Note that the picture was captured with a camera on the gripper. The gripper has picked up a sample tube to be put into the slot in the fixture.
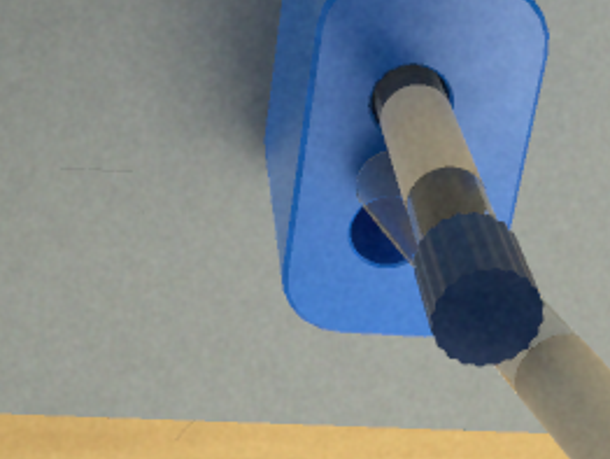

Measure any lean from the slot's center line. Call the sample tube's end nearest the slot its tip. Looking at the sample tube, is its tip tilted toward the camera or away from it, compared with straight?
toward
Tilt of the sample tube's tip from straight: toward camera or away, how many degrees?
Toward, 4.8°
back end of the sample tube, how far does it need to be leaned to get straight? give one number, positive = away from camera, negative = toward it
-4.8°
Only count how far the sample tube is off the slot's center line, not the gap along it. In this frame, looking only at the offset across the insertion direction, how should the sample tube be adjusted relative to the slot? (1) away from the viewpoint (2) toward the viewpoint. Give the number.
1
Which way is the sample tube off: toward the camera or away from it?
Toward the camera, 8 mm.
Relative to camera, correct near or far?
Far
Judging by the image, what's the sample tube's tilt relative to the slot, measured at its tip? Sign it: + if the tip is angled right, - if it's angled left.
-14.1°
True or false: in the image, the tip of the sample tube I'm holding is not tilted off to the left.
False
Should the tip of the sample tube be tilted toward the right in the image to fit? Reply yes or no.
yes
